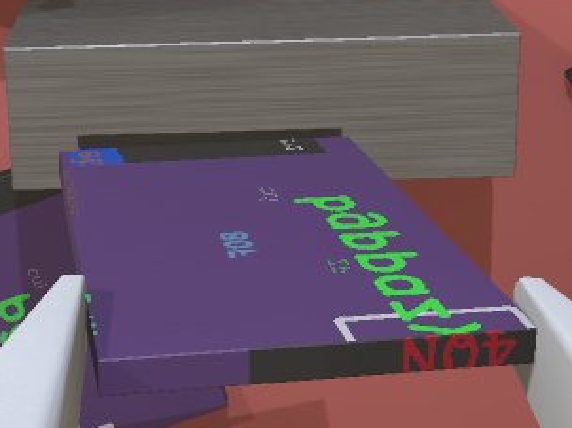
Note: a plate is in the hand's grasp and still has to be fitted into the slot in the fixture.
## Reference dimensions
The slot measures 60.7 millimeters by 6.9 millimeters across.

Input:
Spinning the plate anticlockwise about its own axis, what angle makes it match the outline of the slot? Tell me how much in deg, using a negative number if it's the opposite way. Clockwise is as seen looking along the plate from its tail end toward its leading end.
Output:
2
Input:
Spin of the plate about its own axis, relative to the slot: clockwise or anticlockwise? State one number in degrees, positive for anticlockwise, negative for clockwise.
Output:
-2
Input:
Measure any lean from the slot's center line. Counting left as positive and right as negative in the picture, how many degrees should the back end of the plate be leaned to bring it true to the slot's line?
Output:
9°
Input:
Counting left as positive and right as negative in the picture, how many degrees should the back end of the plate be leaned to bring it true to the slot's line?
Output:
9°
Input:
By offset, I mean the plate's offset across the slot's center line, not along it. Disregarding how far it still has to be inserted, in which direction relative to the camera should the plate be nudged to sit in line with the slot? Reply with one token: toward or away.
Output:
away
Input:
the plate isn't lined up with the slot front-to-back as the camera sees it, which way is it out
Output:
forward, toward the camera
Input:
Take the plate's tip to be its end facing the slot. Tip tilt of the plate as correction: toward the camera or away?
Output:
As correction, the tip should be tilted 4° toward the camera.
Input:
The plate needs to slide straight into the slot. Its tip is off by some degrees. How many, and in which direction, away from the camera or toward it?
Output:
4 degrees, away from the camera.
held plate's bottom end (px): (205,155)
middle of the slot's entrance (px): (209,146)
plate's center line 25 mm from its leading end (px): (230,198)
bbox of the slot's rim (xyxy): [77, 128, 342, 164]
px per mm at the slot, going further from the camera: 4.1
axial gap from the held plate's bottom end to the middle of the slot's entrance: 33.7 mm
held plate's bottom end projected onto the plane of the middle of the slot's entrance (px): (202,97)
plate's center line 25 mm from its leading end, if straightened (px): (209,209)
